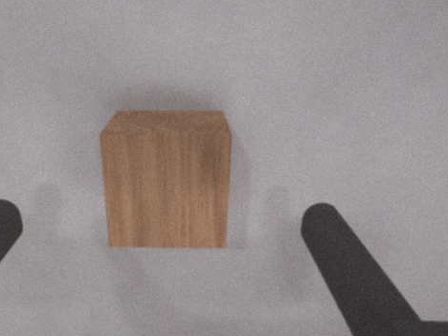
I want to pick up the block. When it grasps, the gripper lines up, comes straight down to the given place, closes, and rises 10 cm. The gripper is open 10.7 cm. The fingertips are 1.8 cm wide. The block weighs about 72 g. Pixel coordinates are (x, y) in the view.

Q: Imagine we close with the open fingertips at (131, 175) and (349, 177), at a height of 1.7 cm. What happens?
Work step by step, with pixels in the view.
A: Way in: a finger hits the block at (118, 189).
Answer: A finger hits the block on the way in.
